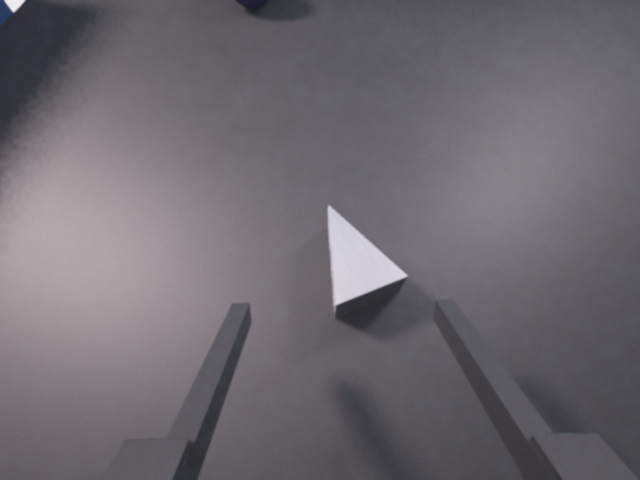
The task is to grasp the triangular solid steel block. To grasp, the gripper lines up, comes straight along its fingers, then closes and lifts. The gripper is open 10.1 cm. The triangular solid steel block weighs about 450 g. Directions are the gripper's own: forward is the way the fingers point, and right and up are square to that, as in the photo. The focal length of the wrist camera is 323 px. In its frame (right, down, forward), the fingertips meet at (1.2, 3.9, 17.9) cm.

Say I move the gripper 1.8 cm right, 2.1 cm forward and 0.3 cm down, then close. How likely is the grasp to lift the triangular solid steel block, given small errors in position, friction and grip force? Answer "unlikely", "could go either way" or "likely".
unlikely

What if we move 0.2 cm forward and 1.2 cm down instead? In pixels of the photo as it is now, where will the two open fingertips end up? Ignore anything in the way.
(253, 327) and (430, 324)

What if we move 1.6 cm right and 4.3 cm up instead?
(274, 237) and (473, 234)

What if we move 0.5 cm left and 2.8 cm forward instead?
(252, 287) and (411, 284)

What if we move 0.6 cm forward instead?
(253, 305) and (430, 302)
